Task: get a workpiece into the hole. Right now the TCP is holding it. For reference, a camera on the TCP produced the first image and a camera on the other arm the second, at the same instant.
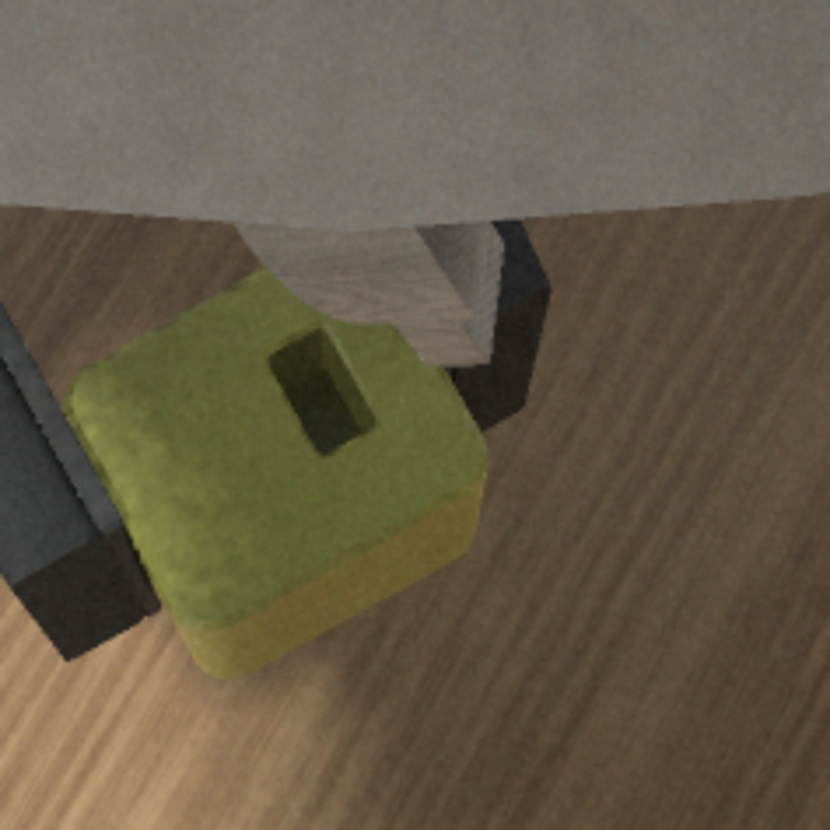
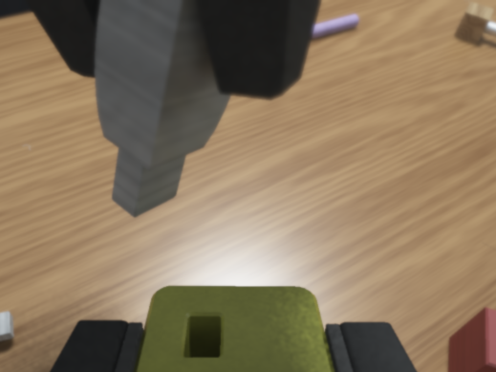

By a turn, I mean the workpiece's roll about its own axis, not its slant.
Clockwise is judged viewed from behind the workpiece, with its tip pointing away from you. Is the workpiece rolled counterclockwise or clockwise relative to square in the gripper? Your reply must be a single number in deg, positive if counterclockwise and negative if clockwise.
-7
